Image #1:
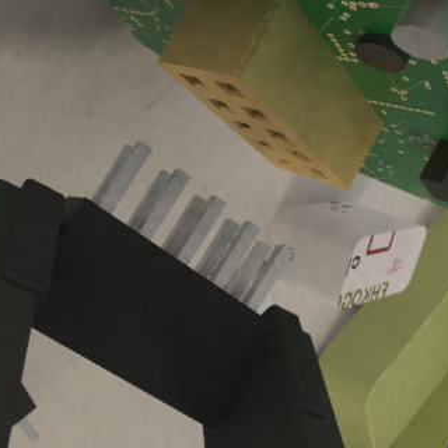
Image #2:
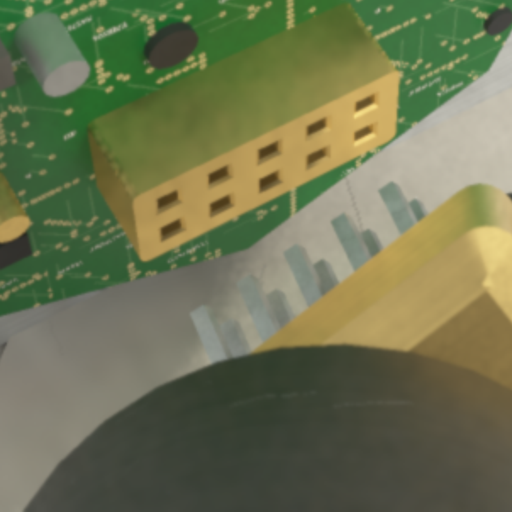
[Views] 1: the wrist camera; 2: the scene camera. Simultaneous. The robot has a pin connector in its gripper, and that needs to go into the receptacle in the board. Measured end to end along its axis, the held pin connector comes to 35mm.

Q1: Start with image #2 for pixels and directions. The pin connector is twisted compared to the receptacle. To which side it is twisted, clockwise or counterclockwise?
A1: Counterclockwise
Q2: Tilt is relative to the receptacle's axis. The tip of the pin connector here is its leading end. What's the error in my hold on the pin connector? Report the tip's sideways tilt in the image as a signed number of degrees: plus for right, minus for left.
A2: 7°
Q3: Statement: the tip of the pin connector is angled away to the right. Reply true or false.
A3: true
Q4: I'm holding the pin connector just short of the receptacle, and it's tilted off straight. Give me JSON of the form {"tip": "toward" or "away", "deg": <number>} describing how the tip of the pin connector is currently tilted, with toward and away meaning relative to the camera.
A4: {"tip": "away", "deg": 2}
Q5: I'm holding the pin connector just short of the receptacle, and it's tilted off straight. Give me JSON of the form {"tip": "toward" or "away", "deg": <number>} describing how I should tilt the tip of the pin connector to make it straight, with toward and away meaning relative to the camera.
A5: {"tip": "toward", "deg": 2}
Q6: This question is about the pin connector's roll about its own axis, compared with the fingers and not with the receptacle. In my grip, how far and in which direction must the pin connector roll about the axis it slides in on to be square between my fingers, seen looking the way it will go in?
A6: 2° clockwise
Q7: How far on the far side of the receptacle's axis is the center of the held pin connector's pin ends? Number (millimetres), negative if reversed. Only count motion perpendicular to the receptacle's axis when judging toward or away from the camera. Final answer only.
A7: 0
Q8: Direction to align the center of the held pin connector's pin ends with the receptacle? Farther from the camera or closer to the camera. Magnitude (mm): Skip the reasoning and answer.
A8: 0 mm
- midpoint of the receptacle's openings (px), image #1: (260, 131)
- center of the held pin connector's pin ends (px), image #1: (209, 199)
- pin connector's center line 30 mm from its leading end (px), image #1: (120, 340)
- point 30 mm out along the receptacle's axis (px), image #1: (182, 279)
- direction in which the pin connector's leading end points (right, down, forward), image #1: [0.53, -0.85, 0.02]
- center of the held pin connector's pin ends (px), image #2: (306, 257)
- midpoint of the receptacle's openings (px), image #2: (270, 166)
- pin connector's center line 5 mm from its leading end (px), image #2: (320, 287)
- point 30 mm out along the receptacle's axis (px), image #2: (377, 330)
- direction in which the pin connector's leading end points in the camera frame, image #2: [-0.40, -0.77, 0.50]
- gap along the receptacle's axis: 15 mm
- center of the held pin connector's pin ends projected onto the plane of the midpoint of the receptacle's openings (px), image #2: (254, 178)
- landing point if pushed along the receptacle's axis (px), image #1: (249, 123)
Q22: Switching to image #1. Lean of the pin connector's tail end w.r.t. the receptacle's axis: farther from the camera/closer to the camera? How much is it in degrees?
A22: closer, 6°
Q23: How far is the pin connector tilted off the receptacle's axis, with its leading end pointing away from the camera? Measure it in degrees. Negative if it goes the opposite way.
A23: 6
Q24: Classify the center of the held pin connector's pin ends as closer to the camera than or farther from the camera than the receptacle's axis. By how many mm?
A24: closer, 1 mm
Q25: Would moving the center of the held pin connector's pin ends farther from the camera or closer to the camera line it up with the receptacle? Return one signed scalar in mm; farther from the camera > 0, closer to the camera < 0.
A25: 1
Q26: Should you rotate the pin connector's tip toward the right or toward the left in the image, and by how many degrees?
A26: Toward the left, 4°
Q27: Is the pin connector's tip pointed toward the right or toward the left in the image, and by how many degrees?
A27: Toward the right, 4°
